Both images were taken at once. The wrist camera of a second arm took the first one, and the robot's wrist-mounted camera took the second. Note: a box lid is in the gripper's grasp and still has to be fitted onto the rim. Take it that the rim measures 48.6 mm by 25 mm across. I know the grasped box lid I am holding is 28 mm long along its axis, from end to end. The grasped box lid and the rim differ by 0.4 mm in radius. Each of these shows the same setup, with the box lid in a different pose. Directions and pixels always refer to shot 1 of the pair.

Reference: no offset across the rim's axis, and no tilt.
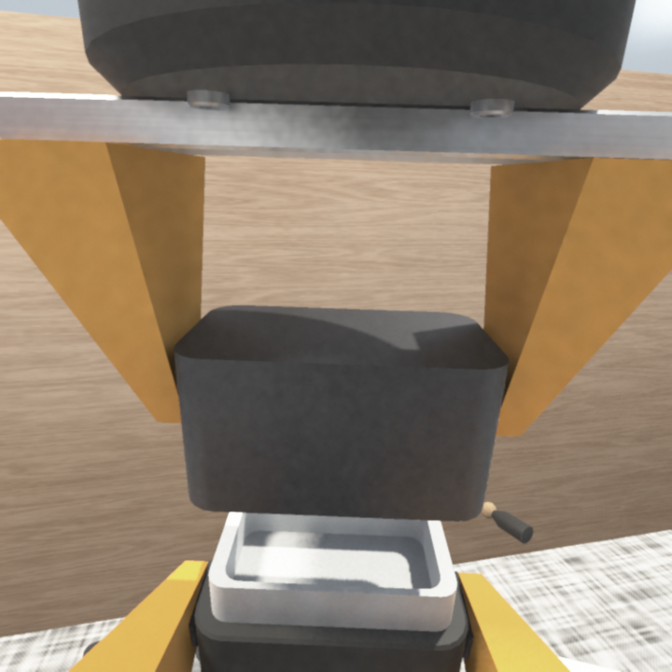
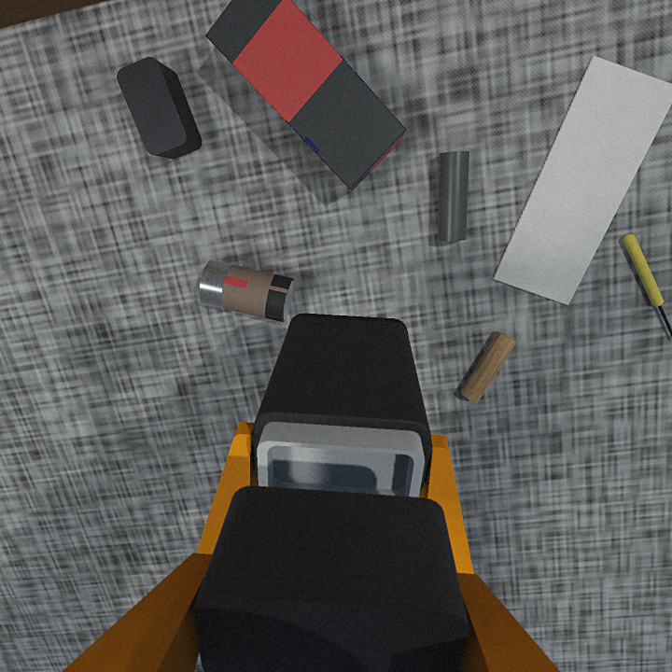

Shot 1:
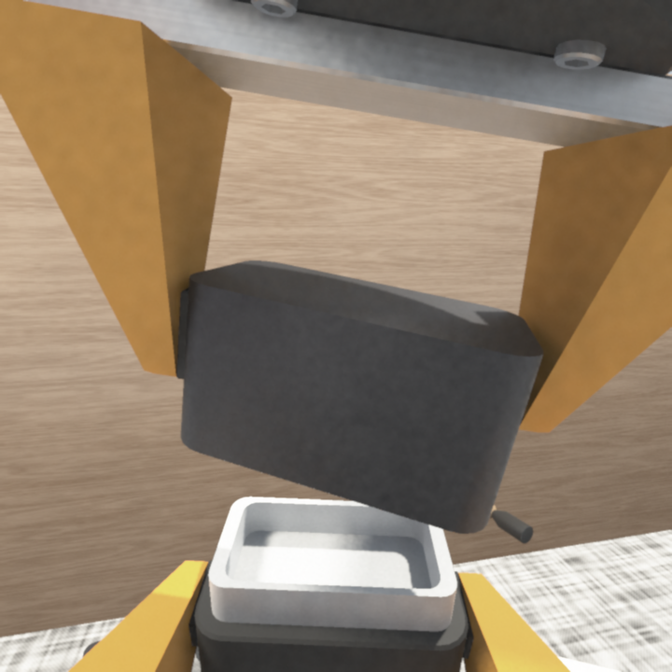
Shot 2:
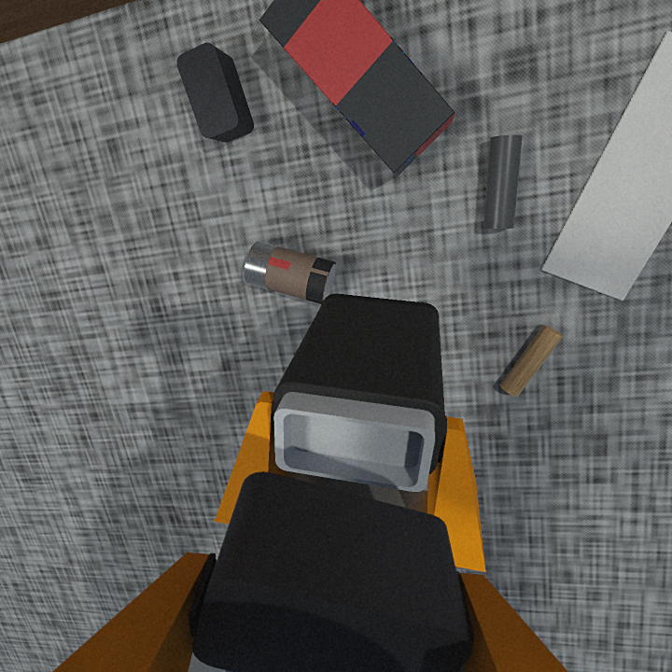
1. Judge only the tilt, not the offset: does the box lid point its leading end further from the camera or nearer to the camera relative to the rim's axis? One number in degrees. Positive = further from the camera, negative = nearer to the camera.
-2

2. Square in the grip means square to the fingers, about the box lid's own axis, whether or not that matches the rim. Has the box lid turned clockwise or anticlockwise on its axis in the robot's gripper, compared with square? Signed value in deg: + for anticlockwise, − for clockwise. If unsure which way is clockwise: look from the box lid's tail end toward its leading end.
-14

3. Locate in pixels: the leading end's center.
(339, 444)

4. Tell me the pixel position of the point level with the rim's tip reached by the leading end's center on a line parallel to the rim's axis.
(335, 555)

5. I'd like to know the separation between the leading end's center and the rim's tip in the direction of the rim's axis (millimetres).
27

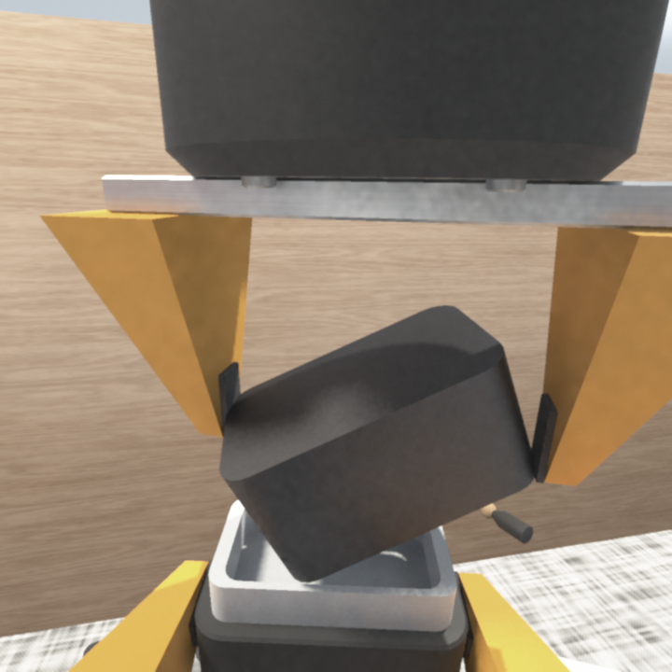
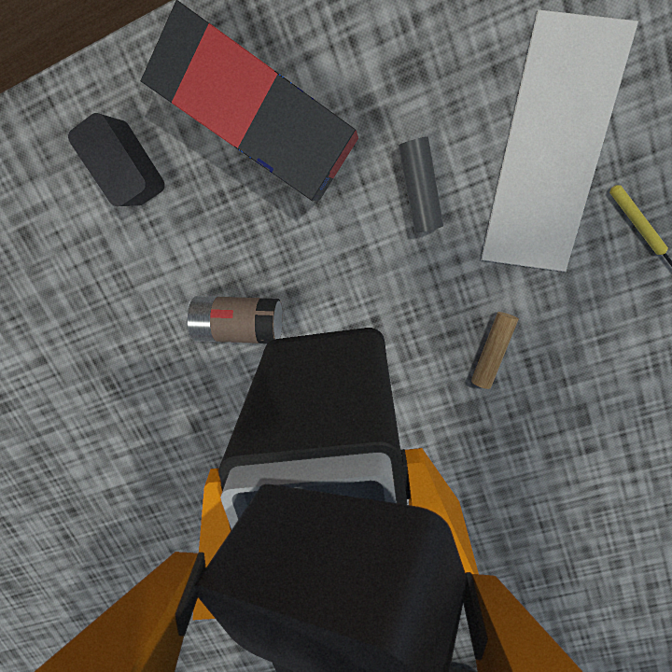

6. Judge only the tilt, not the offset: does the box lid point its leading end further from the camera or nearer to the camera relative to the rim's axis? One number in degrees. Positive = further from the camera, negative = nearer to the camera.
10

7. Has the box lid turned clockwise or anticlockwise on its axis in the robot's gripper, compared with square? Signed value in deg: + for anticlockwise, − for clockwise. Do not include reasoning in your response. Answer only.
23

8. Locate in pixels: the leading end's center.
(397, 482)

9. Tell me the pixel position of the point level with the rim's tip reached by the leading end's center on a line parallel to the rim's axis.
(393, 525)

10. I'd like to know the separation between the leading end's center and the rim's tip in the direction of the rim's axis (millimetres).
12

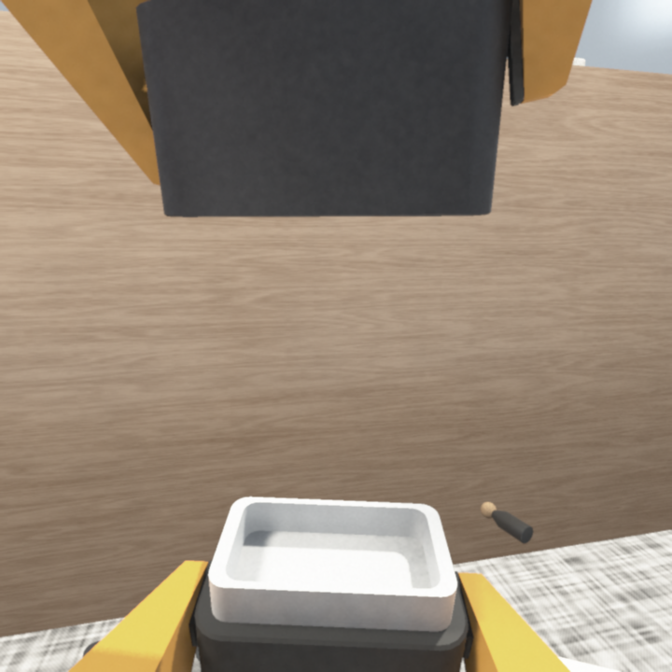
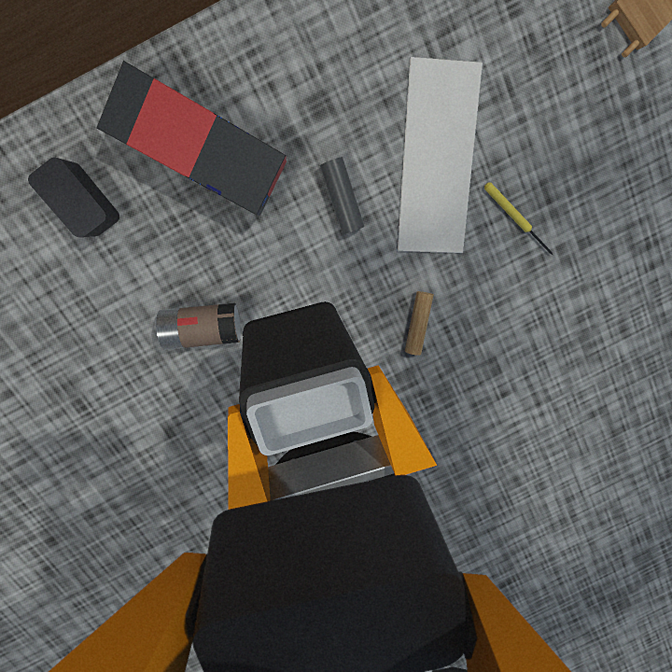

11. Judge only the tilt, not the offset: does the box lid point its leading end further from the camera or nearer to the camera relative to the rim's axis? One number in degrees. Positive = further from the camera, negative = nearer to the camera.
0

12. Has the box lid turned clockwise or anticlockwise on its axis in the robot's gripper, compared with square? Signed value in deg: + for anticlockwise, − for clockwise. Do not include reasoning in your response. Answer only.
11

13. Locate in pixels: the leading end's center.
(329, 210)

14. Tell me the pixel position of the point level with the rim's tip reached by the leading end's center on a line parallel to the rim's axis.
(322, 510)

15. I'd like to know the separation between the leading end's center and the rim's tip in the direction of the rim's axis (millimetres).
68
